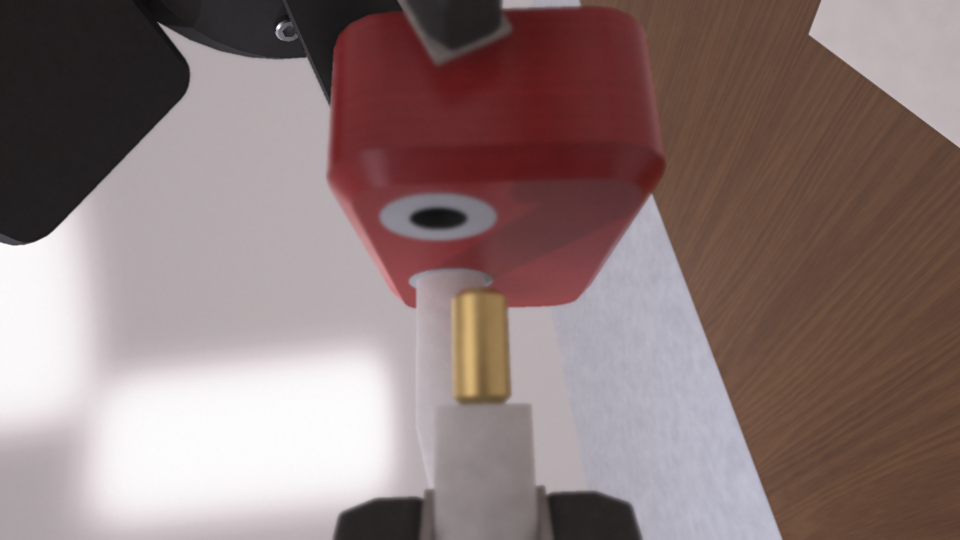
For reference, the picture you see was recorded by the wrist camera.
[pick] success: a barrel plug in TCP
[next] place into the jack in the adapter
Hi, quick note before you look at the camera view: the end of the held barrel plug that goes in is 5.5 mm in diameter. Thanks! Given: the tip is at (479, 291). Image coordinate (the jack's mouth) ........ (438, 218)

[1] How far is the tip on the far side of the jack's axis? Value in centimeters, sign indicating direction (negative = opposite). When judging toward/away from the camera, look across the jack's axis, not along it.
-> 0.32
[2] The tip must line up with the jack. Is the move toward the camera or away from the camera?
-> Toward
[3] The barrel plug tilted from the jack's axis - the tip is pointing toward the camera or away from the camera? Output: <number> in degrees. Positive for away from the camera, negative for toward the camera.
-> -2.5
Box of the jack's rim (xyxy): [409, 206, 467, 229]
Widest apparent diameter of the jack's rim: 59 px
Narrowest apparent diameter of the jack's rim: 23 px
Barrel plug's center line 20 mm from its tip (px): (485, 509)
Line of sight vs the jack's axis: 66.7°
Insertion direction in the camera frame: [-0.03, -0.95, 0.31]
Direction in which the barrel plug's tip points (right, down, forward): [-0.03, -0.96, 0.27]
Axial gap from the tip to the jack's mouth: 0.65 cm
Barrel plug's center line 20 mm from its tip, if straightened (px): (486, 510)
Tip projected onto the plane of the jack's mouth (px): (477, 230)
